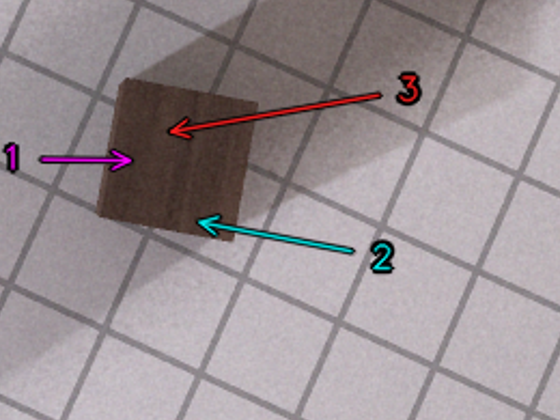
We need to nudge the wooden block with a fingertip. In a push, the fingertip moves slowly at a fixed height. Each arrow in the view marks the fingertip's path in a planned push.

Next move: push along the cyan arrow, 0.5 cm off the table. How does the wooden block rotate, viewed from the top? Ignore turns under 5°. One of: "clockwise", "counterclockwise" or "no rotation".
clockwise
